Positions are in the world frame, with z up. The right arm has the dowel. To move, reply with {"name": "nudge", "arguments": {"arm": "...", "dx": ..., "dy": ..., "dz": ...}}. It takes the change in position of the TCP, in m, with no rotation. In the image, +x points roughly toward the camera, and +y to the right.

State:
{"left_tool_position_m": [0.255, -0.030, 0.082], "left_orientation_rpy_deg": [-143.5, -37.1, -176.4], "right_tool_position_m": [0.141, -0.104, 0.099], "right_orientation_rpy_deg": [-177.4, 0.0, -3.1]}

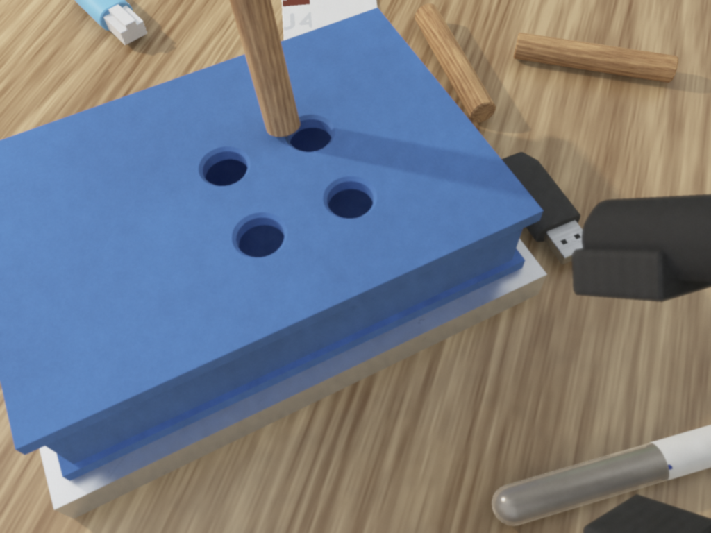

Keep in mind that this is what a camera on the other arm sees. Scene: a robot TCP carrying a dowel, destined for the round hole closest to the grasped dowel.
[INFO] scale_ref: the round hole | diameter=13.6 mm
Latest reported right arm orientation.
[-177.4, 0.0, -3.1]
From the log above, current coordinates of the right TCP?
[0.141, -0.104, 0.099]
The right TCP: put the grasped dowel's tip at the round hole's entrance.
{"name": "nudge", "arguments": {"arm": "right", "dx": 0.001, "dy": 0.008, "dz": -0.001}}
